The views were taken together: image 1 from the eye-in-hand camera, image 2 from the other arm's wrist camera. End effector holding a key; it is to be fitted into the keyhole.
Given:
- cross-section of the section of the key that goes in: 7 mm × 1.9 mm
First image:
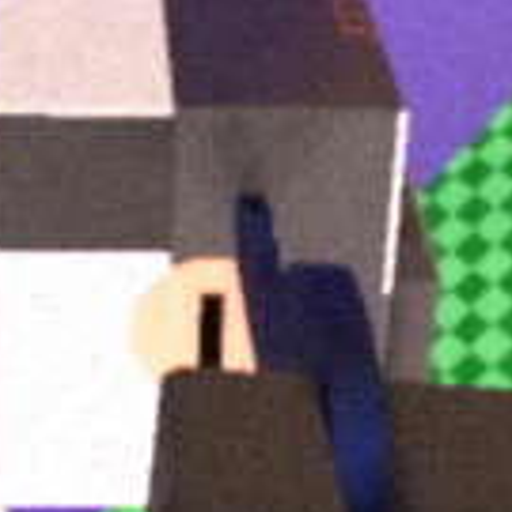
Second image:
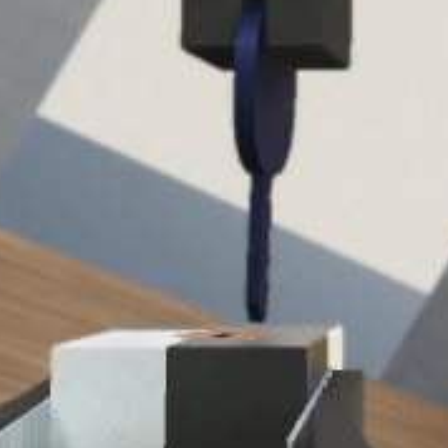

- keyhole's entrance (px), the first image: [210, 331]
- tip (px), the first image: [248, 206]
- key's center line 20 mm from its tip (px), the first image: [282, 358]
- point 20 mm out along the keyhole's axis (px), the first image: [229, 485]
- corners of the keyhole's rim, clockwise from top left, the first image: [198, 291], [226, 291], [222, 370], [195, 370]
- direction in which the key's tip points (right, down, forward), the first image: [-0.02, -0.48, 0.88]
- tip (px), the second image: [257, 322]
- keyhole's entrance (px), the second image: [224, 335]
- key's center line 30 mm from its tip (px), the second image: [265, 111]
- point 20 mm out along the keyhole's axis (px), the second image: [227, 185]
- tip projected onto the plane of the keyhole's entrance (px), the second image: [257, 329]
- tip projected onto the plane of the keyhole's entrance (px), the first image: [247, 200]
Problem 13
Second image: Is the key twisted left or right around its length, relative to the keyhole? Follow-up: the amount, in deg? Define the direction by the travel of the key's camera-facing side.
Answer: left, 4 deg
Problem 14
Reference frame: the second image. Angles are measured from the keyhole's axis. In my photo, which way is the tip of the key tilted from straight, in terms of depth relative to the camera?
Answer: Away from the camera
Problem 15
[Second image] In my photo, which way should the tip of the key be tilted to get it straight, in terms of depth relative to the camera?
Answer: Toward the camera
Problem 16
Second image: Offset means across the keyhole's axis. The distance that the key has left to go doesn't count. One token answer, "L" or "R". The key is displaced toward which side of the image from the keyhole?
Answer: R
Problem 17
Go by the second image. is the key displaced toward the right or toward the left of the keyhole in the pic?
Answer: toward the right
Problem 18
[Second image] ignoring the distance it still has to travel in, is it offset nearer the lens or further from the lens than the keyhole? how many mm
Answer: further from the lens, 10.9 mm
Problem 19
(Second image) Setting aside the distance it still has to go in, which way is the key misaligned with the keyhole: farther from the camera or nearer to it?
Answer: Farther
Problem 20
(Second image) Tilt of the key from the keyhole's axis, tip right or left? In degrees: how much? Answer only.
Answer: left, 1 deg
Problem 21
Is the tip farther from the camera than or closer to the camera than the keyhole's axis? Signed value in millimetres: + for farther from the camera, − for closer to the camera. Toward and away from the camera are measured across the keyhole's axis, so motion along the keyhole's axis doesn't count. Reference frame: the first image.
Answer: -11.1
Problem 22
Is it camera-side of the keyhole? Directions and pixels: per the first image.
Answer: Yes.
